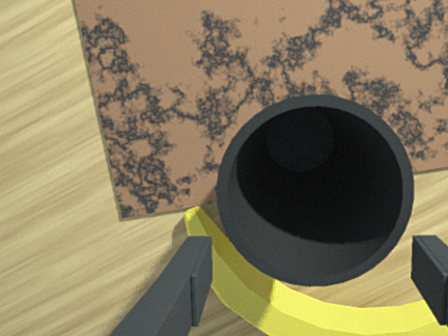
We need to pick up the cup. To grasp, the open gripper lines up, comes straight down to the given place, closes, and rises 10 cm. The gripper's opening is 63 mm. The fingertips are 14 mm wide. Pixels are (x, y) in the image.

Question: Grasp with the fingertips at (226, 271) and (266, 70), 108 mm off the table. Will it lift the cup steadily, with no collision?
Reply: No.
